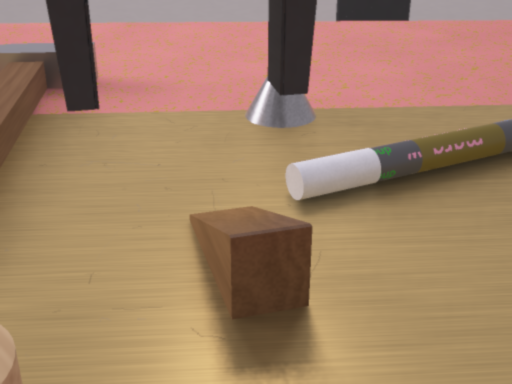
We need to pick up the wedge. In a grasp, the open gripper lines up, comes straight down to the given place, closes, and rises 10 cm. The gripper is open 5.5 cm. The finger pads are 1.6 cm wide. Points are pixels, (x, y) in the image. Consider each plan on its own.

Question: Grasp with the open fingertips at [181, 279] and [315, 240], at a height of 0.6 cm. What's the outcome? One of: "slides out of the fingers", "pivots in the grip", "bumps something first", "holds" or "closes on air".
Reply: holds

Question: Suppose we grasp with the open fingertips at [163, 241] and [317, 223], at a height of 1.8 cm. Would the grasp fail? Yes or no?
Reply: No

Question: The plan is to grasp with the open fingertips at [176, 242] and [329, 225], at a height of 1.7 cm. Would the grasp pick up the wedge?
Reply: Yes.

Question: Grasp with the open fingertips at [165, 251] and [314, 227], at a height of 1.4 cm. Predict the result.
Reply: It's held firmly, and lifts cleanly.

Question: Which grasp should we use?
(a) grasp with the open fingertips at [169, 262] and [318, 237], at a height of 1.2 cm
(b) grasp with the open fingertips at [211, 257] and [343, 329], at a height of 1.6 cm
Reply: (a)

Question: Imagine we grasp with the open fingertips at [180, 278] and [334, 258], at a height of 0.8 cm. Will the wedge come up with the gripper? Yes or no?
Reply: Yes
